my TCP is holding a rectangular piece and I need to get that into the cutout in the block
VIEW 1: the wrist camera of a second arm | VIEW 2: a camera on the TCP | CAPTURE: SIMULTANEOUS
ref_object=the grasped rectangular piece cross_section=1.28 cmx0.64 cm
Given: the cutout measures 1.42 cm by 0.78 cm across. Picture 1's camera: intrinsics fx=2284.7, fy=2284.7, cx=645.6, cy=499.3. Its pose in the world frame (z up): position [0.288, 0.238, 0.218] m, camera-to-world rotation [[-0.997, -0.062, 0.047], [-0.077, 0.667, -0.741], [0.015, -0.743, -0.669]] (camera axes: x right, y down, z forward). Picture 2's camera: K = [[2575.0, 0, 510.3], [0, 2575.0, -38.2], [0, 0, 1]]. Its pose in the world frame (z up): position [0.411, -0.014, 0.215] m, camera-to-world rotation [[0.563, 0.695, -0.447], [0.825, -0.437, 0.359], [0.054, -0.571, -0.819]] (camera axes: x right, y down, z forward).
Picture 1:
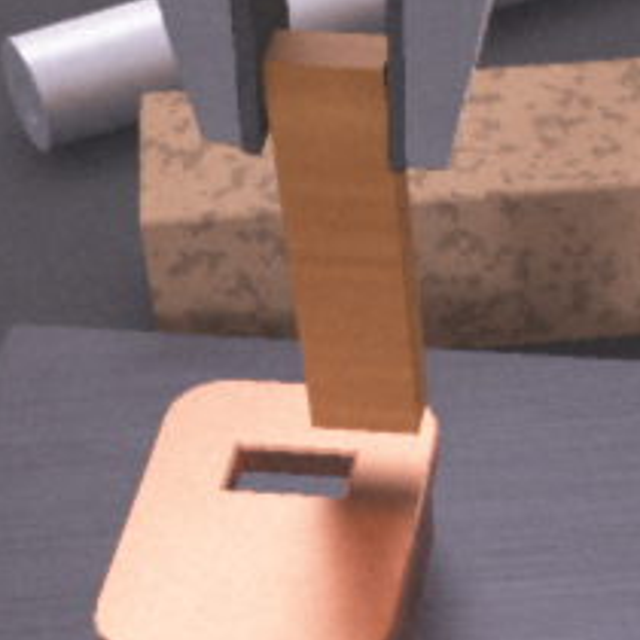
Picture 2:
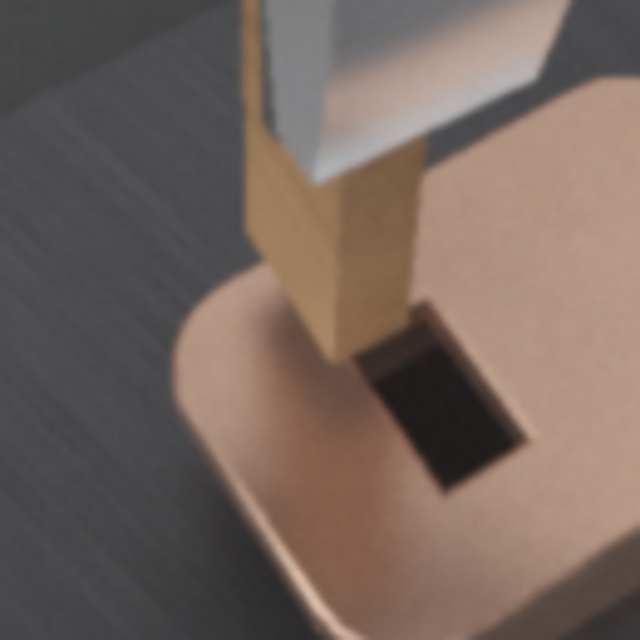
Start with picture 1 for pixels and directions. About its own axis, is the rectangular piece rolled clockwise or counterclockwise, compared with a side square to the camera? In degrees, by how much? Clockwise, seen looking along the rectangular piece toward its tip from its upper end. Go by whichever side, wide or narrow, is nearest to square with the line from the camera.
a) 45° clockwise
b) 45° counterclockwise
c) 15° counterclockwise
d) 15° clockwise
d
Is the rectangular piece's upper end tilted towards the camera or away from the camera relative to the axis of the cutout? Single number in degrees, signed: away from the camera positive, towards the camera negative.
-1
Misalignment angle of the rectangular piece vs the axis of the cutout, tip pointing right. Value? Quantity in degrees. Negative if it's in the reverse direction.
+1
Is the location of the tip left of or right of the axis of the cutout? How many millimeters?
right, 10 mm
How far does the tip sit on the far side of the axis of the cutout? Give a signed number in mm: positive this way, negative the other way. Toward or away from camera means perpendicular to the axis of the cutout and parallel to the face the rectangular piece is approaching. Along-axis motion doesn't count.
+1
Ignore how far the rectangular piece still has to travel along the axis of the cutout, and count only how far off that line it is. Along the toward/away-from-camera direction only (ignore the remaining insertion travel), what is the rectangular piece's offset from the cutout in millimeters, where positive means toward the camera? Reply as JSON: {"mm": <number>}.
{"mm": -1}
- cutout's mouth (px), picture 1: x=289, y=470
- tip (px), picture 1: x=370, y=414
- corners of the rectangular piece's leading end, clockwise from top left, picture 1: x=323, y=393, x=428, y=400, x=418, y=435, x=311, y=428
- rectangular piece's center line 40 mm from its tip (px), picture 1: x=337, y=129
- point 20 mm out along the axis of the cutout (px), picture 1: x=273, y=337
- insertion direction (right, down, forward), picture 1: [-0.01, 0.74, 0.67]
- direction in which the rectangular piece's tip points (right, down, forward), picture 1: [0.00, 0.73, 0.68]
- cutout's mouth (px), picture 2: x=435, y=389
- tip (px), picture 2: x=326, y=277
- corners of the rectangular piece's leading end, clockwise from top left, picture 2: x=246, y=231, x=320, y=193, x=408, y=324, x=332, y=365
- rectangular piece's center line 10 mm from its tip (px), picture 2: x=329, y=212
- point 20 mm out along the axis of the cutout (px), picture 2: x=444, y=263
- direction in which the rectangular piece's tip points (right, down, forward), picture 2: [-0.08, 0.57, 0.82]
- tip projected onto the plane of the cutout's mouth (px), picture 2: x=326, y=317
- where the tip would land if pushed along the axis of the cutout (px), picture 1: x=373, y=455
